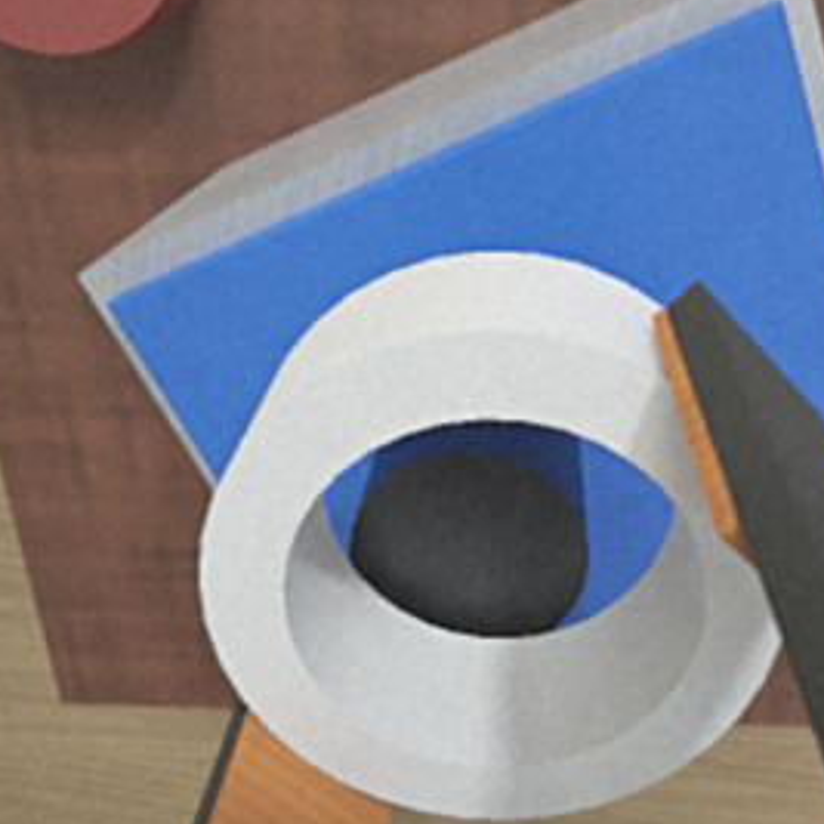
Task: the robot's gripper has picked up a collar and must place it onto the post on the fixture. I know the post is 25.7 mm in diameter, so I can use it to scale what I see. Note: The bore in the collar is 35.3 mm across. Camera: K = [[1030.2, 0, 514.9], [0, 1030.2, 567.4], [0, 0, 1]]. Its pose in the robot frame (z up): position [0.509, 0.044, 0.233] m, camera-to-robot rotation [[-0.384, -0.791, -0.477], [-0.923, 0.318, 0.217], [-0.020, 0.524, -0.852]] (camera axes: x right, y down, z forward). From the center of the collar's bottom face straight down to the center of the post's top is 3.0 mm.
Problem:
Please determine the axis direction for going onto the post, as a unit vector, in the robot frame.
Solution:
[0.00, 0.00, -1.00]
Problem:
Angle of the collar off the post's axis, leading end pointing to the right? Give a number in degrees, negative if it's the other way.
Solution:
-1
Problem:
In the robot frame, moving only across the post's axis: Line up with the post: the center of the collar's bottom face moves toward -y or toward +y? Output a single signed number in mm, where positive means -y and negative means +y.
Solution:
-7
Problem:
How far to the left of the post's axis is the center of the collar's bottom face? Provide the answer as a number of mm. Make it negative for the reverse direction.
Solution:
-3
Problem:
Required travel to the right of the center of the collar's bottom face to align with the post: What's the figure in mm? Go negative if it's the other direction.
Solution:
-3
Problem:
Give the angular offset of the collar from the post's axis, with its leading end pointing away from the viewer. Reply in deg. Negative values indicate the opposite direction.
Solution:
-1
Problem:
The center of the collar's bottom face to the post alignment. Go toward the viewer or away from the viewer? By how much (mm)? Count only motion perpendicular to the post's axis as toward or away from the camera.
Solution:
away, 9 mm
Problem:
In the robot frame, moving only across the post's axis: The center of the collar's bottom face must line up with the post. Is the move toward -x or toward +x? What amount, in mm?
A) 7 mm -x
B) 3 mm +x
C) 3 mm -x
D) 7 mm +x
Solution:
A
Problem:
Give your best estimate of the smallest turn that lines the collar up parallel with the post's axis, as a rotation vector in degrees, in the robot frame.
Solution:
[0, 1, 0]
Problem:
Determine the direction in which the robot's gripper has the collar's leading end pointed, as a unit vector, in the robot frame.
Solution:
[0.02, 0.00, -1.00]
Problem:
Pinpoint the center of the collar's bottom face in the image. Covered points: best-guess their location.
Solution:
(500, 497)
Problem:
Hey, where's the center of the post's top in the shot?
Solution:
(469, 560)
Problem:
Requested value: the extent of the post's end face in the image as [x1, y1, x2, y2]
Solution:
[349, 451, 589, 657]
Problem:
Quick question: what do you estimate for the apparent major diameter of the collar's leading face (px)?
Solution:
492 px
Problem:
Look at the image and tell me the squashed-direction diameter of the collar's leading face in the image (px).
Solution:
433 px
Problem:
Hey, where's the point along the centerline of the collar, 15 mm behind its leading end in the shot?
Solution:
(496, 580)
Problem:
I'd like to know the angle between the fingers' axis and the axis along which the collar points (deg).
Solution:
0°
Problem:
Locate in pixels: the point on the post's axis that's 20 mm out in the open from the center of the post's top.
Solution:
(456, 675)
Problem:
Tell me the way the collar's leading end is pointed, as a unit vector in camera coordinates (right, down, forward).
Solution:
[0.01, -0.54, 0.84]
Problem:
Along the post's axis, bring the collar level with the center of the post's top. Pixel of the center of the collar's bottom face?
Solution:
(500, 483)
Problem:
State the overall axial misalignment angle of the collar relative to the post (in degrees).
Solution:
1°
